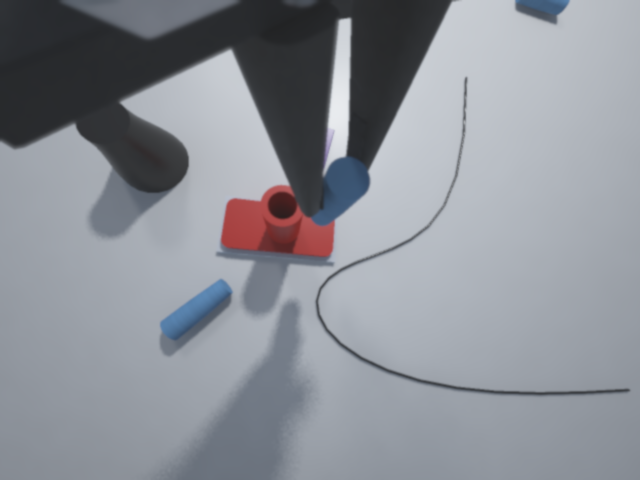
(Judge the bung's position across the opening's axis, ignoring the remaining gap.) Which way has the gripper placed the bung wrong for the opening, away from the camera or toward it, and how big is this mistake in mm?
Toward the camera, 2 mm.
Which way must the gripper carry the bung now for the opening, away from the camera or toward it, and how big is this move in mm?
Away from the camera, 2 mm.
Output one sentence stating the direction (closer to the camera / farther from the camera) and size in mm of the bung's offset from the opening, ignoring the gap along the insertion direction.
The bung is 2 mm closer to the camera.
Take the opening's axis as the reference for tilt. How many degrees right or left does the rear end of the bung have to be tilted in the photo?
4° left.
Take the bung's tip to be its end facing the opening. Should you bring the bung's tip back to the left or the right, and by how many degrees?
The right, 4°
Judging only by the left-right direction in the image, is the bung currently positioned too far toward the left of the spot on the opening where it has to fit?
No
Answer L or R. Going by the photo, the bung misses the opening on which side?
R
